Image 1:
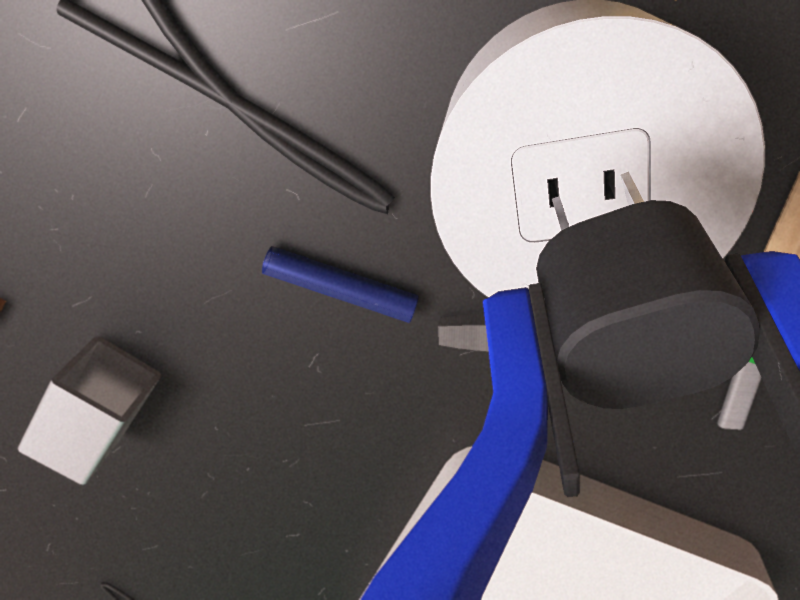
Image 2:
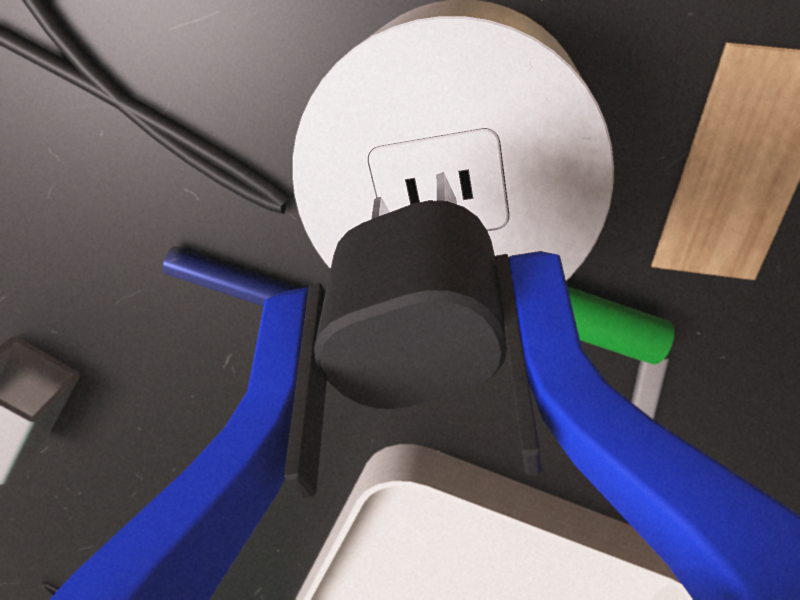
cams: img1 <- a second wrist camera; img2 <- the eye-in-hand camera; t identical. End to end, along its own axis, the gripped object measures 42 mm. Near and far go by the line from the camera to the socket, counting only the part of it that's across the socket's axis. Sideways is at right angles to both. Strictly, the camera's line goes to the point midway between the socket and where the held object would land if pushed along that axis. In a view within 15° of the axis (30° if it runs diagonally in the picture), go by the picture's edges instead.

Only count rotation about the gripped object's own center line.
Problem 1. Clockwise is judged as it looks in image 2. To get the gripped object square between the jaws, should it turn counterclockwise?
No

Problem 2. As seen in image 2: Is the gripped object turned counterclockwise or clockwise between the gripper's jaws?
Counterclockwise

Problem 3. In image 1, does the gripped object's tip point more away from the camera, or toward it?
Away

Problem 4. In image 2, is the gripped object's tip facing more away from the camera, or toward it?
Away
